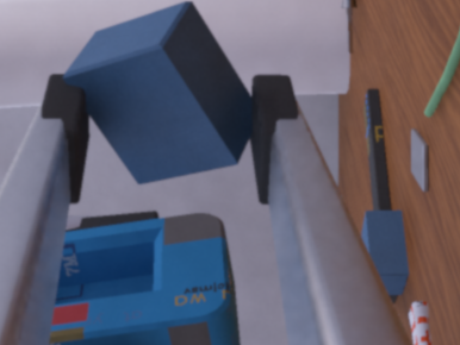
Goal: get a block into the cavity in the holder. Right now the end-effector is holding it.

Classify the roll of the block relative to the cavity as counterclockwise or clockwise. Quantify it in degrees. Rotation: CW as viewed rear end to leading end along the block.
clockwise, 25 degrees
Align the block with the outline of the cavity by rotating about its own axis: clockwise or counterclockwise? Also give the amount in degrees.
counterclockwise, 25 degrees
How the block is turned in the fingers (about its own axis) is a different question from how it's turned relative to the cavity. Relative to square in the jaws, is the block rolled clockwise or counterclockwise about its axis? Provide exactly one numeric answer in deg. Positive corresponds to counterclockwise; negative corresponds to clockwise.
-25
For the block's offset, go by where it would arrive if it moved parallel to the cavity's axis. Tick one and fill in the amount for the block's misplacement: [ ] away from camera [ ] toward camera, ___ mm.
Toward camera, 7.6 mm
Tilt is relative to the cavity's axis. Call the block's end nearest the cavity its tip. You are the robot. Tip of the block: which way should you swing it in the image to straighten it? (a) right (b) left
b
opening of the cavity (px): (92, 266)
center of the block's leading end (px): (201, 151)
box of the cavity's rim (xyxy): [27, 234, 152, 302]
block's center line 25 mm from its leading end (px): (133, 49)
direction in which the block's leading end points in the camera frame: [0.50, 0.79, 0.36]
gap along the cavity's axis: 26.0 mm
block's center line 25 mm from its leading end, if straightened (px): (179, 34)
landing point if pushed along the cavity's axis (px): (221, 259)
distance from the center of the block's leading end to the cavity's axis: 27.3 mm
